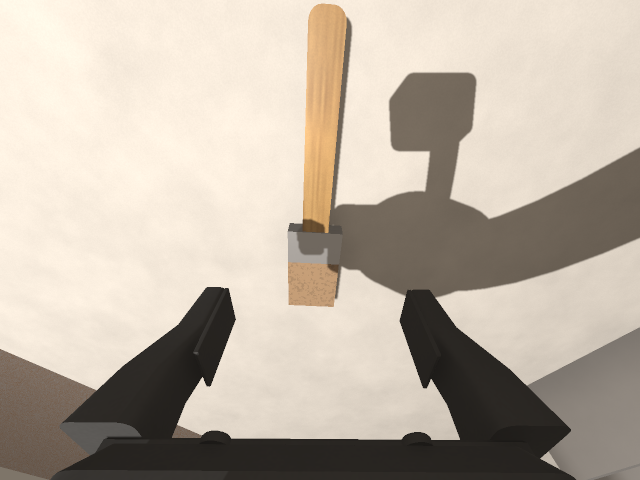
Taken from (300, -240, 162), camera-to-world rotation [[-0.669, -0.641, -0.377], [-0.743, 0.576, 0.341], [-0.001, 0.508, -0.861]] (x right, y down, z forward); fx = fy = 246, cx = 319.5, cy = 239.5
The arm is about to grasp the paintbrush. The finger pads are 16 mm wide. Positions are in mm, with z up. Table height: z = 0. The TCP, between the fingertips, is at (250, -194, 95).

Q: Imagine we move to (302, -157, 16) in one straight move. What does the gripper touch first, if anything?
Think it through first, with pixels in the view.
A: Path of the gripper's tip: (317, 304) to (219, 196)
Height above the table: 95 mm to 16 mm
Nothing is in the way.
Answer: Nothing

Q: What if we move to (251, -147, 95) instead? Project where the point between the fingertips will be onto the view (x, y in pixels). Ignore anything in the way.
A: (237, 355)

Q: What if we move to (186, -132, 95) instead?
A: (311, 420)
